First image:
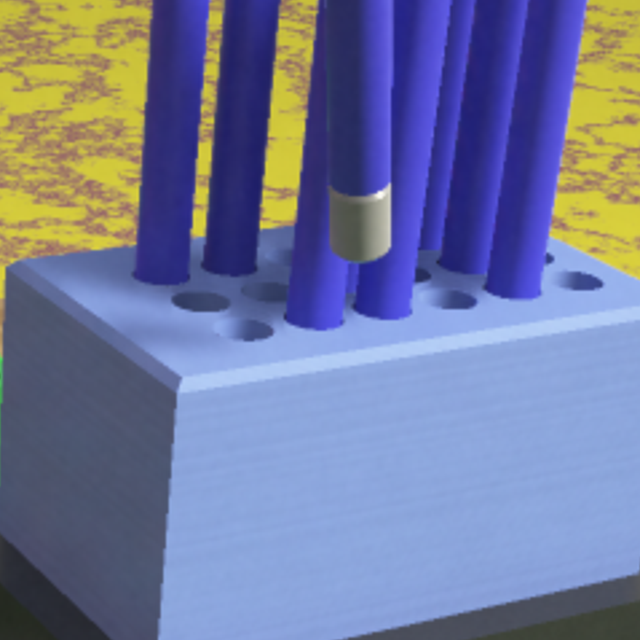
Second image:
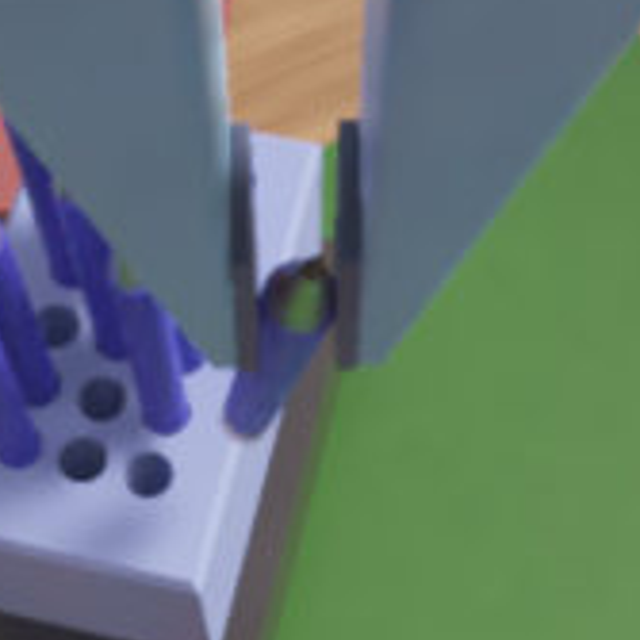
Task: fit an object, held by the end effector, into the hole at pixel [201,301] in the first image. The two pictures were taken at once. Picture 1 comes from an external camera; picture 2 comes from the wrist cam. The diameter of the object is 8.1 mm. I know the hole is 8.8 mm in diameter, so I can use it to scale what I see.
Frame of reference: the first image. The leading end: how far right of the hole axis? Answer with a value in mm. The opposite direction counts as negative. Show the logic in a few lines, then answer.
Leading end at (360, 249), hole at (201, 301)
Gap along the axis ≈ 16.1 mm
Pushed straight in, it lands at (347, 363)
Its miss has a component of 151.2 px right
Scale that way ≈ 7.08 px/mm
Offset = 151.2 / 7.08 = 21.4 mm
Answer: 21.4

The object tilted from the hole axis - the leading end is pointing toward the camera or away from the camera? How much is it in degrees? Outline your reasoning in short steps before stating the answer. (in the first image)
If it were straight, the object would be seen about 72° from end-on
It's seen about 56° from end-on
Its upper end leans 72 - 56 = 16° toward the camera, so its leading end points away from the camera
Answer: Away, 16°

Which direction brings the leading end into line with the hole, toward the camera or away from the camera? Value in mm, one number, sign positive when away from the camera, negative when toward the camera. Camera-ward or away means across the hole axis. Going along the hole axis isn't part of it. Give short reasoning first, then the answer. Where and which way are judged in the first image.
The first image: leading end at (360, 249), hole at (201, 301)
The second image: leading end at (245, 420), hole at (83, 460)
Let g be the gap along the axis, d the offset away from the first image's camera, and s the offset to the right in the first image
s ≈ 21.3 mm
In the first image it looks 8.3 mm out along the axis: 0.94 g + 0.34 d - 0.01 s = 8.3
In the second image it looks -3.0 mm out along the axis: 0.41 g + 0.85 d + 0.33 s = -3.0
Solving: g = 16.1 mm, d = -19.6 mm
Answer: 19.6

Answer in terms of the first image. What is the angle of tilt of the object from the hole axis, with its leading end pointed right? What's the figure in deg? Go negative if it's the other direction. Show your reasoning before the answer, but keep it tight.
Leading end at (360, 249)
30 mm back along its center line: (358, 44)
If it were straight, that would be at (387, 19)
The difference has a component of 28.4 px left
At about 8.05 px/mm, that's 28.4 / 8.05 = 3.5 mm
Its upper end leans asin(3.5 / 30) = 7° that way, so its leading end points right
Answer: 7
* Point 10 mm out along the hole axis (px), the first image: (206, 235)
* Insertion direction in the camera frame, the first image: [-0.05, 0.86, 0.51]
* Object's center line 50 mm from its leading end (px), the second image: (268, 368)
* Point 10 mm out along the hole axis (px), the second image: (74, 437)
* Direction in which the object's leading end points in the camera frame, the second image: [-0.05, -0.02, 1.00]
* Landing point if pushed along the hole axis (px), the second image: (248, 458)
